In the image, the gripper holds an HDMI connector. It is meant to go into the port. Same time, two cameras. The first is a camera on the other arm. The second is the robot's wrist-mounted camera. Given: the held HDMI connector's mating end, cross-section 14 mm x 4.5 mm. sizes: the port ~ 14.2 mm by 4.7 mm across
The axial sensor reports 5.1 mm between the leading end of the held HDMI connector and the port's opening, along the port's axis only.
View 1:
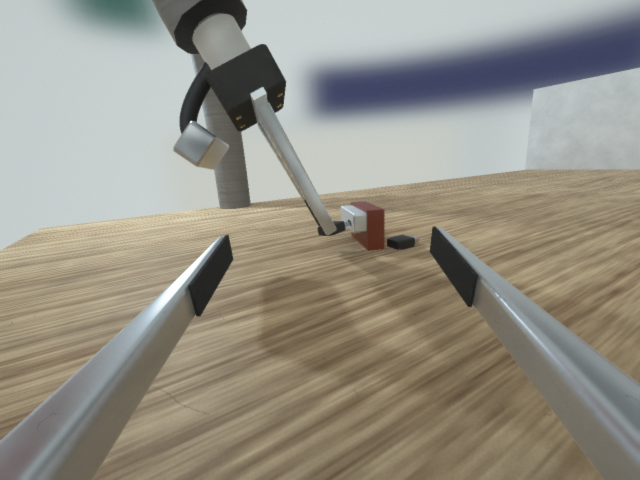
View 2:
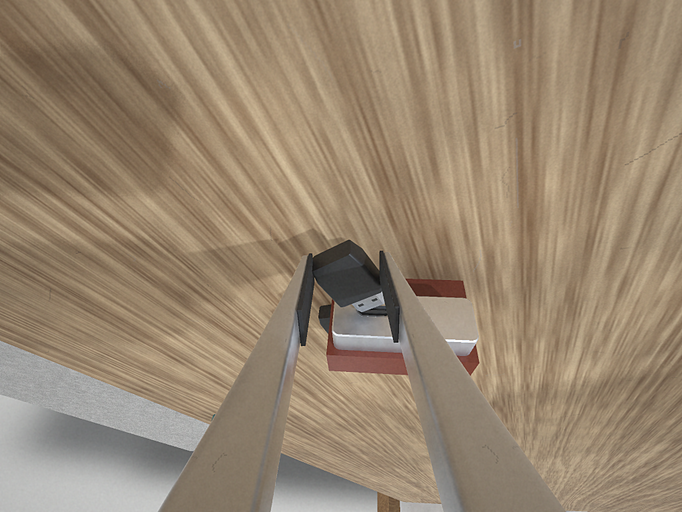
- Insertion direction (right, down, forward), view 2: [0.04, 0.64, 0.77]
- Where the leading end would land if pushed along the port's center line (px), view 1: (349, 222)

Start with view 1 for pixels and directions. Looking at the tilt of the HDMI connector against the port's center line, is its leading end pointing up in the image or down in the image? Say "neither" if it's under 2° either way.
Up

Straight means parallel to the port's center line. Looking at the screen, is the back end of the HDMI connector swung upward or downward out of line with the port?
downward
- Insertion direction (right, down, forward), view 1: [0.98, -0.09, 0.16]
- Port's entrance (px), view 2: (374, 310)
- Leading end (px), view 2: (372, 304)
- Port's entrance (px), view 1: (349, 222)
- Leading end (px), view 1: (345, 223)

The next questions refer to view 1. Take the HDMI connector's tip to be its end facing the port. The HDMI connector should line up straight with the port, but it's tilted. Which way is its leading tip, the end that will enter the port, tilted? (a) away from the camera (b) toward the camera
a

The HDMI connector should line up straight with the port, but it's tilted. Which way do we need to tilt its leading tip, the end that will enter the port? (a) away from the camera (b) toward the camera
b
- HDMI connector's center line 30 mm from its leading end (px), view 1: (323, 231)
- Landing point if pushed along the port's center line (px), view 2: (372, 310)
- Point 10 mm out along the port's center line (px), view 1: (340, 223)

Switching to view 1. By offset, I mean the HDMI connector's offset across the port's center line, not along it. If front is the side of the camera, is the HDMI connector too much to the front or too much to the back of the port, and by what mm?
Too much to the front, 1.0 mm.

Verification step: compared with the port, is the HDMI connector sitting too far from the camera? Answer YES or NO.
NO

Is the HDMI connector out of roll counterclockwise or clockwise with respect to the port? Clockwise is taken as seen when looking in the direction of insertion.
Counterclockwise
